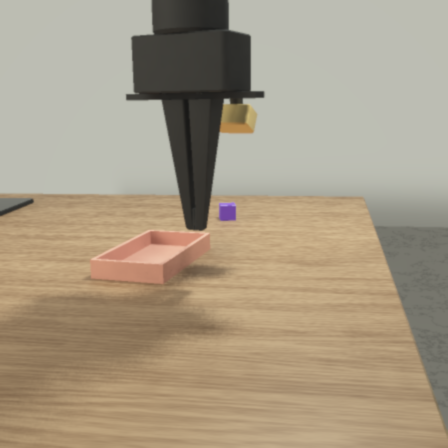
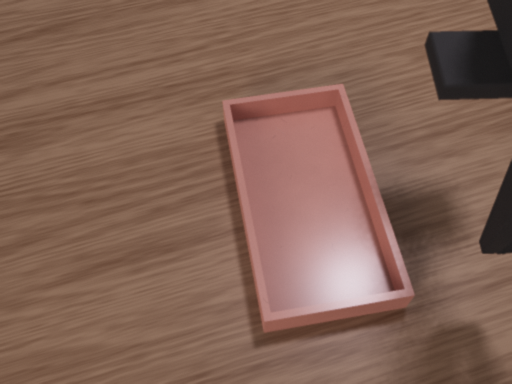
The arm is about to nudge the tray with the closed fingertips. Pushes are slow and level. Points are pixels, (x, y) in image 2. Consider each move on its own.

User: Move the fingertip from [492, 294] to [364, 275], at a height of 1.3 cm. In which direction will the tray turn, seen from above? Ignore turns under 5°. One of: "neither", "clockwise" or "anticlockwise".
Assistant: clockwise

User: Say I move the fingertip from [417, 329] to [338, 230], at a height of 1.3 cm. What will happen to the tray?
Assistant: It slides along with almost no turn.

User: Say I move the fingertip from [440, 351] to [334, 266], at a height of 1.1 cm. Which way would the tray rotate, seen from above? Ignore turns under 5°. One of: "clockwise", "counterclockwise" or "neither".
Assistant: clockwise

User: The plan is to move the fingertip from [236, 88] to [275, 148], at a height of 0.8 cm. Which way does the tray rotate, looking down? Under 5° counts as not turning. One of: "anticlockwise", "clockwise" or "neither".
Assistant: neither

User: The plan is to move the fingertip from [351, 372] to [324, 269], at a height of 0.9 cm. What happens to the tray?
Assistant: It slides along with almost no turn.

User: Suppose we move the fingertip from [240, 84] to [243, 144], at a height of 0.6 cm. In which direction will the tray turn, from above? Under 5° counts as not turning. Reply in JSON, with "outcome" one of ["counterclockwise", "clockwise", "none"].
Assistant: {"outcome": "counterclockwise"}

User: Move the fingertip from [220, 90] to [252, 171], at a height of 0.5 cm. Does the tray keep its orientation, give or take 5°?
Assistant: No

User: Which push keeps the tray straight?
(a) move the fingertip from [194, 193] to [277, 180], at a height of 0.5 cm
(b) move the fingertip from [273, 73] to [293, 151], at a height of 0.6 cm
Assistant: (b)

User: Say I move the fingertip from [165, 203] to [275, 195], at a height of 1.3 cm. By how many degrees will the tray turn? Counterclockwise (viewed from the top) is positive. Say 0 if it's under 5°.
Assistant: 0

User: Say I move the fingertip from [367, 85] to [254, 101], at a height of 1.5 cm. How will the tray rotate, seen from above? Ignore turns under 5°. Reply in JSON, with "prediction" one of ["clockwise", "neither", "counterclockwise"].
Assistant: {"prediction": "counterclockwise"}
